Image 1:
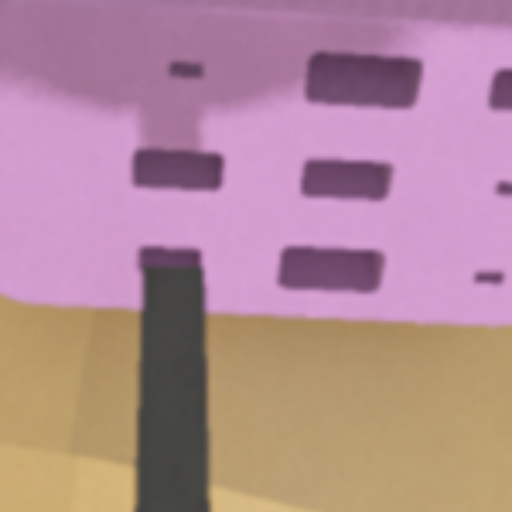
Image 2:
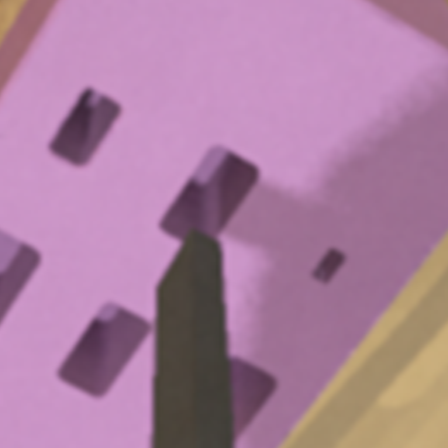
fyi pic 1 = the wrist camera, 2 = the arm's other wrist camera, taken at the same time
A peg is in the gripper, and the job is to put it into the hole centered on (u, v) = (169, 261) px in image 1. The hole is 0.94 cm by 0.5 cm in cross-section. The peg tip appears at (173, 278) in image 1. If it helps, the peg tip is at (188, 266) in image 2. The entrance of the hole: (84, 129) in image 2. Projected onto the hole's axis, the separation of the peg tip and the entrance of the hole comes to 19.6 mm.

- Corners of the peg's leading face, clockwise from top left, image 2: (191, 226), (224, 242), (186, 304), (153, 289)

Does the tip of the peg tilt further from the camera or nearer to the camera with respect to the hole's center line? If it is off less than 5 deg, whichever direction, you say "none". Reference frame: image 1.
none
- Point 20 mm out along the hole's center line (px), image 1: (169, 356)

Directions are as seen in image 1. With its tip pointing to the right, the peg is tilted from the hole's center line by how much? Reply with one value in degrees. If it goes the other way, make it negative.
0.0

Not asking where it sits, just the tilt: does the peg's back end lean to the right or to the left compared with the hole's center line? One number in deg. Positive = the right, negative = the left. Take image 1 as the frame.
0.0
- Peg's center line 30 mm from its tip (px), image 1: (172, 452)

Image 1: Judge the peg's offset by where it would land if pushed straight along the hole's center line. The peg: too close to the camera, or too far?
Too close

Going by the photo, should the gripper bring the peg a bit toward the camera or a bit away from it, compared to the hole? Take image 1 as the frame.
A bit away from the camera, 14 mm.
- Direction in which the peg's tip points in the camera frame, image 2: [0.00, -0.40, 0.92]
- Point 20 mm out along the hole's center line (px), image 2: (72, 207)

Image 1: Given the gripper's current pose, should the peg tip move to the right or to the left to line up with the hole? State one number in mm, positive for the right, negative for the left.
-1

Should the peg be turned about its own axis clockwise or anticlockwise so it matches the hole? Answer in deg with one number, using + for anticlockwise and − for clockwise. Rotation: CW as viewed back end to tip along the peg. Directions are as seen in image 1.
-3.7
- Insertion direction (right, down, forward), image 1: [-0.04, -0.55, 0.84]
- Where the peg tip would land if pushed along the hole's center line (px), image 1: (174, 188)
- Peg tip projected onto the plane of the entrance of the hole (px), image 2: (187, 184)
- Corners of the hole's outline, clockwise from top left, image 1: (139, 246), (202, 250), (200, 276), (137, 273)
